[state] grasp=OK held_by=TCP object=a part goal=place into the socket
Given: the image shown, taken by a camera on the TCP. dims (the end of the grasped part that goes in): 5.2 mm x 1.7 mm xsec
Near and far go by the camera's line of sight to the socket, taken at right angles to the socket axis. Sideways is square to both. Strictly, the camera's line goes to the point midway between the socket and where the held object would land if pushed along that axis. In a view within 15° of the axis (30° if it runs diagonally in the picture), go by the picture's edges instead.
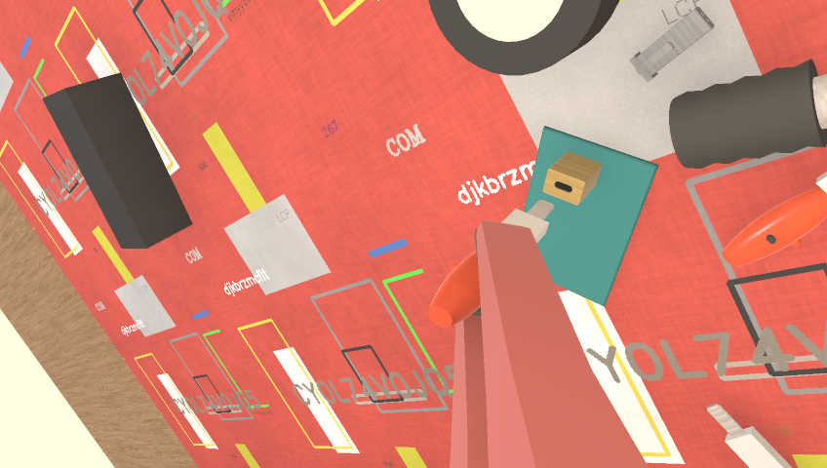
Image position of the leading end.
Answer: x=547, y=203
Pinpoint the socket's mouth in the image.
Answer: x=563, y=186
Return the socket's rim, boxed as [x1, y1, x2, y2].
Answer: [555, 182, 571, 191]
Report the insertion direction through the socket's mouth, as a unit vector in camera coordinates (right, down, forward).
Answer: [0.56, -0.45, 0.69]
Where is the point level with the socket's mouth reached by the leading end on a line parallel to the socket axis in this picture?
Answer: x=563, y=186
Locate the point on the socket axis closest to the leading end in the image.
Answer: x=547, y=203
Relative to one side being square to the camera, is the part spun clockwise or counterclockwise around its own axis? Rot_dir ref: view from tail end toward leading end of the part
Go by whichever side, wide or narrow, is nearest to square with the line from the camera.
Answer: counterclockwise
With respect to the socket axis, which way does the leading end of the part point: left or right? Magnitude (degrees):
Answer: 0°
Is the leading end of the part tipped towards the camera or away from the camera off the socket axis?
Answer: away
